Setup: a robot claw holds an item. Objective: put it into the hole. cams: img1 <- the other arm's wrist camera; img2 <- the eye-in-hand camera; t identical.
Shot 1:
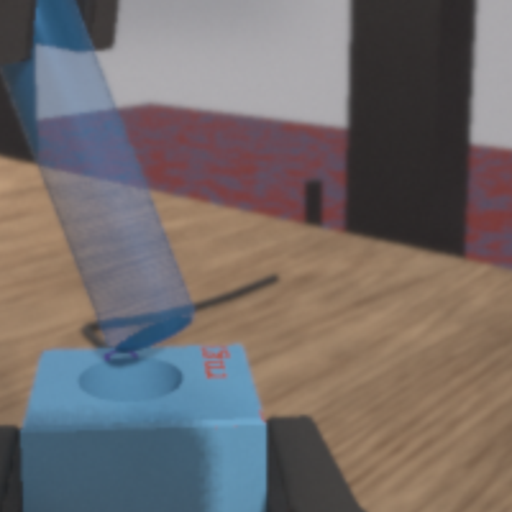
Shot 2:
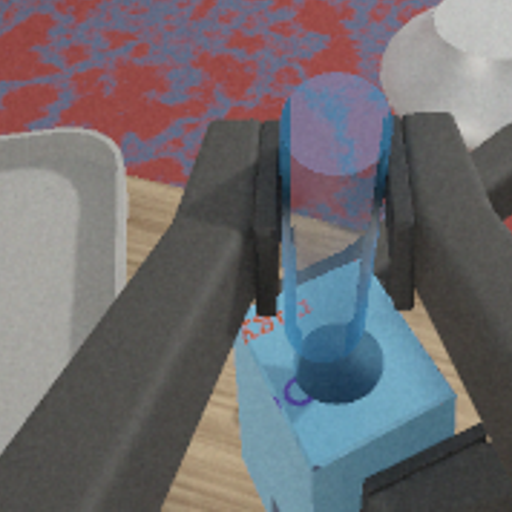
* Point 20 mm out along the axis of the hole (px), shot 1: [128, 232]
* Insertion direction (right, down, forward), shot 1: [0.01, 0.99, 0.15]
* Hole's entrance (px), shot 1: [130, 378]
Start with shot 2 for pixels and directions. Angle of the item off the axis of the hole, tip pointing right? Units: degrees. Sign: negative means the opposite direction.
-2.0
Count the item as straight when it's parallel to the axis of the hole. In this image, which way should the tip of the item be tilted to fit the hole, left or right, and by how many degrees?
Right, 2.0 degrees
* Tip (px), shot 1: [154, 334]
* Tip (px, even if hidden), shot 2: [324, 320]
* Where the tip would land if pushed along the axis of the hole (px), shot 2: [325, 347]
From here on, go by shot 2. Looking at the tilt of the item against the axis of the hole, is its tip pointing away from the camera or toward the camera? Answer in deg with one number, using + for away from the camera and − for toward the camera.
21.4
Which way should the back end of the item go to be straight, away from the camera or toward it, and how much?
Away from the camera, 21.4 degrees.
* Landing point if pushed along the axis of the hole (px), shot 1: [154, 375]
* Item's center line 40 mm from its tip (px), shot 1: [44, 53]
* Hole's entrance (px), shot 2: [338, 362]
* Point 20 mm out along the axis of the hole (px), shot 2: [336, 264]
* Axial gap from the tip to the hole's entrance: 5.8 mm
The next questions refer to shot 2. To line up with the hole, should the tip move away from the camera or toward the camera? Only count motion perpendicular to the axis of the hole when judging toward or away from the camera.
Toward
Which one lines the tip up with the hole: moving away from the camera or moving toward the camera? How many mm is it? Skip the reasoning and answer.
Toward, 2.6 mm
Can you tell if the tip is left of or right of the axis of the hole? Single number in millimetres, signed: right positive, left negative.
-2.0
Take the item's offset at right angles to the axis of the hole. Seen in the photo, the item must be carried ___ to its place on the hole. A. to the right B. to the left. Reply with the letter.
A
